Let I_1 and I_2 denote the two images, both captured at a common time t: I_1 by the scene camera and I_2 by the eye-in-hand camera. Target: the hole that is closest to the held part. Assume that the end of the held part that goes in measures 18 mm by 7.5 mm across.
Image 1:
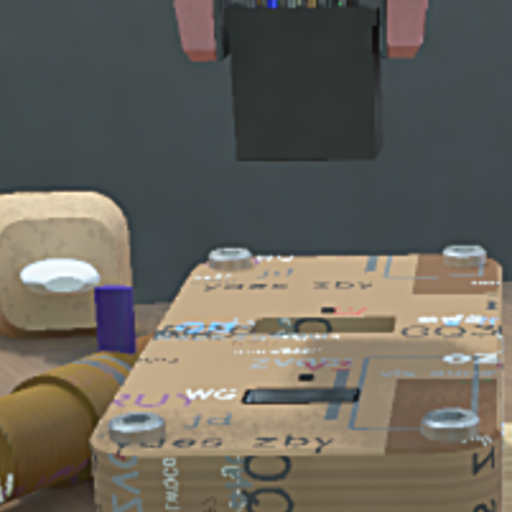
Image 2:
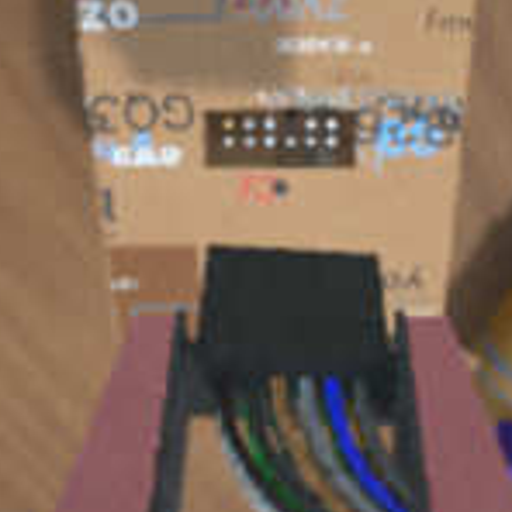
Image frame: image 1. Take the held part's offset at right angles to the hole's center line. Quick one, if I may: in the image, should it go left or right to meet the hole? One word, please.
right
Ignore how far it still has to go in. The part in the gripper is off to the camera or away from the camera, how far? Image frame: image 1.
Away from the camera, 5 mm.
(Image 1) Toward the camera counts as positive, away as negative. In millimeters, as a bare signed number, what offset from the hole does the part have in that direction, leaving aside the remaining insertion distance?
-5
